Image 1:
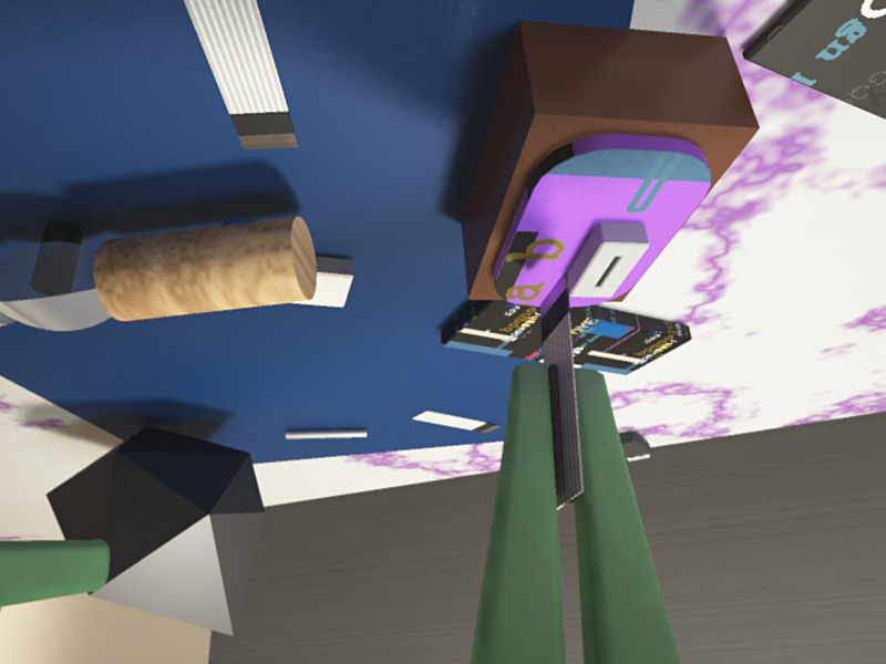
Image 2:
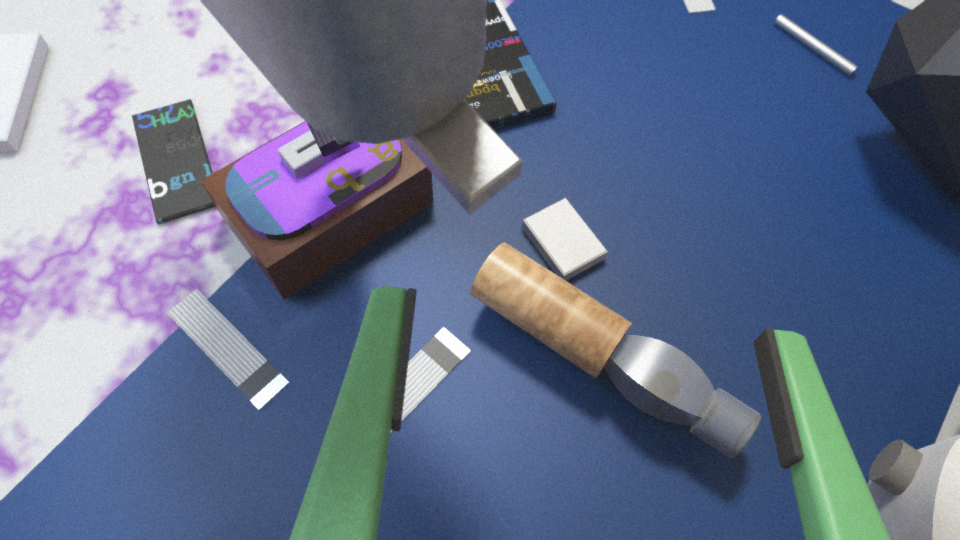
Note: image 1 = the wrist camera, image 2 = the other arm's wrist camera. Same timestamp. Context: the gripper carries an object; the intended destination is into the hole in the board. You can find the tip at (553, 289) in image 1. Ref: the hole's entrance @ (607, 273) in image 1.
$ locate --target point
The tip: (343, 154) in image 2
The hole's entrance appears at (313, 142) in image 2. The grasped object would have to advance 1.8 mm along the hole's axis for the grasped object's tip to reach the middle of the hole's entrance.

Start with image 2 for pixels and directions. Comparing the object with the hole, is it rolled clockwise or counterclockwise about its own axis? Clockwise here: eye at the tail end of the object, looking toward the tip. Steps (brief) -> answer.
Across its tip, its midline runs from (325, 162) to (360, 145)
Matched to the hole, that would run from (327, 165) to (358, 143)
So it's rolled about 10° clockwise
Answer: Clockwise
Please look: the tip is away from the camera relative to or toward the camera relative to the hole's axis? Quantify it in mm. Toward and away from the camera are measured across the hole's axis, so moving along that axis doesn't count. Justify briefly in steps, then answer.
Image 2: tip at (343, 154), hole at (313, 142)
Image 1: tip at (553, 289), hole at (607, 273)
Let g be the gap along the axis, d the offset away from image 2's camera, and s the offset to the right in image 2
s ≈ 7.4 mm
In image 2 it looks -5.5 mm out along the axis: 0.64 g + 0.77 d - 0.02 s = -5.5
In image 1 it looks 0.9 mm out along the axis: 0.87 g + 0.36 d + 0.33 s = 0.9
Solving: g = 1.7 mm, d = -8.3 mm
Answer: 8.3 mm toward
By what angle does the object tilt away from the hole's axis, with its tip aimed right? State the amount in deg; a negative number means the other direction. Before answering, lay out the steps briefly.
Tip at (343, 154)
10 mm back along its center line: (336, 138)
If it were straight, that would be at (337, 132)
The difference has a component of 2.6 px left
At about 3.54 px/mm, that's 2.6 / 3.54 = 0.7 mm
Its tail end leans asin(0.7 / 10) = 4° that way, so its tip points right
Answer: +4
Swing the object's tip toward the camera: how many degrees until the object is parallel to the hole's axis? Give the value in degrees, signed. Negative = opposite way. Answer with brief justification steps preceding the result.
If it were straight, the object would be seen about 38° from end-on
It's seen about 29° from end-on
Its tail end leans 38 - 29 = 9° toward the camera, so its tip points away from the camera
Answer: +9
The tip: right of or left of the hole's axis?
Right
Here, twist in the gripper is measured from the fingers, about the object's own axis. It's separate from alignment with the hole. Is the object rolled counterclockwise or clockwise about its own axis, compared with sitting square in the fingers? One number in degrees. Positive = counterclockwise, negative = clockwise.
-10
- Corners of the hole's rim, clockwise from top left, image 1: (615, 256), (621, 257), (599, 287), (594, 287)
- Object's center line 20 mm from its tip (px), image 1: (558, 372)
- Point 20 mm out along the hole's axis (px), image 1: (625, 362)
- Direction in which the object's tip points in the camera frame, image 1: [0.05, -0.82, 0.57]
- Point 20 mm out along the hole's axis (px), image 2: (300, 96)
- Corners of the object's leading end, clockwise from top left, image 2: (325, 161), (359, 145), (360, 146), (326, 163)
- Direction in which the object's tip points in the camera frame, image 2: [0.00, 0.28, 0.96]
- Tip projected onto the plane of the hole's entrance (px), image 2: (343, 158)
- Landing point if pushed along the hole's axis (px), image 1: (552, 281)
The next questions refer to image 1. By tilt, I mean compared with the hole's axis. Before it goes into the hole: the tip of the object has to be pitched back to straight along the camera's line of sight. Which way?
Toward the lens
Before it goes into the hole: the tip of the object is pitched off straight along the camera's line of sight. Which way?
Away from the lens
